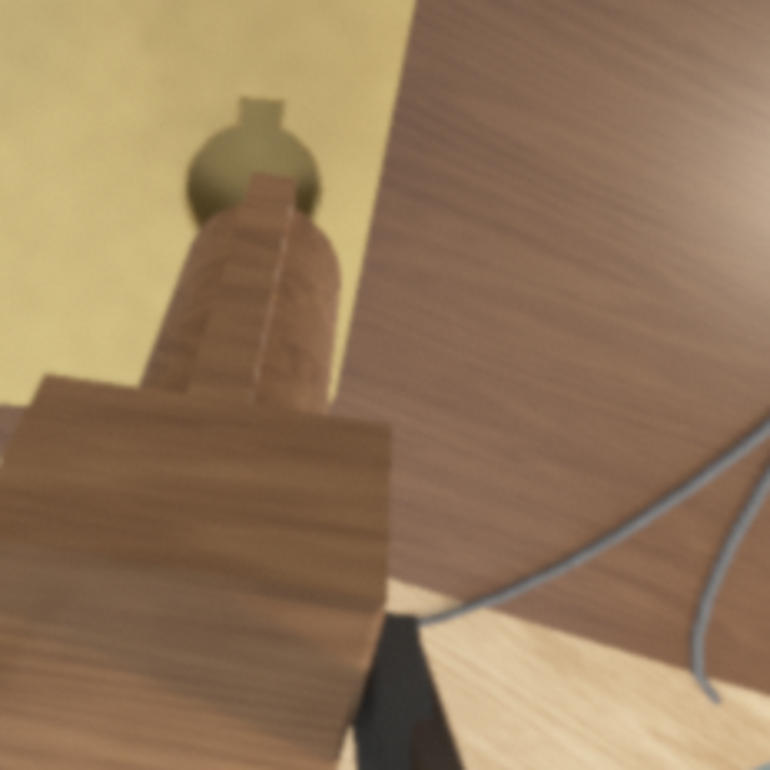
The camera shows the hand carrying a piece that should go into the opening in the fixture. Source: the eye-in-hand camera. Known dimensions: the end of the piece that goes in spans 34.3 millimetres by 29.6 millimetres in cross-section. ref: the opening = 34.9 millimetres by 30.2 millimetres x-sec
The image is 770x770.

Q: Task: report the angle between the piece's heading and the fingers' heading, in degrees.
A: 7
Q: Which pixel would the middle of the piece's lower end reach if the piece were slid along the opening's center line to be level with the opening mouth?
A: [261, 166]
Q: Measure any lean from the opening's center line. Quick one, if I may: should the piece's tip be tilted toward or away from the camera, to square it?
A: Toward
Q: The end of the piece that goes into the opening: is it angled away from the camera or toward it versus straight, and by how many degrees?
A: Away from the camera, 3°
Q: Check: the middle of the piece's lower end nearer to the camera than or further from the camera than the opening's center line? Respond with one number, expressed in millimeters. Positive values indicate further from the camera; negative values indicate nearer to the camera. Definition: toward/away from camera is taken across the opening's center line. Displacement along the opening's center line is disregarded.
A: -6.5
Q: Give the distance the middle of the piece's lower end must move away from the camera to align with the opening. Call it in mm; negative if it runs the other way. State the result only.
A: +6.5
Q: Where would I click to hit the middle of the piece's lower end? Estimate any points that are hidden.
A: [262, 280]
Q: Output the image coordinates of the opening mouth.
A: [251, 195]
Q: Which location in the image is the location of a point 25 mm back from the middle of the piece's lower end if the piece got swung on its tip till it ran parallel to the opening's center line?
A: [262, 353]
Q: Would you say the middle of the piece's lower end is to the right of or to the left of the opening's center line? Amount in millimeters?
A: 2.1 mm right
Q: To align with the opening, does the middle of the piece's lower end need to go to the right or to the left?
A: left
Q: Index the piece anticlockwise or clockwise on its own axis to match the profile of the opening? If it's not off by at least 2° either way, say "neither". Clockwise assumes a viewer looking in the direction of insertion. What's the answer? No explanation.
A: neither
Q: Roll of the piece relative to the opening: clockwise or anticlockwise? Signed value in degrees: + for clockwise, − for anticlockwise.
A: 0
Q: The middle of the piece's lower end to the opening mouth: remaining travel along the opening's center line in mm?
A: 50.7 mm
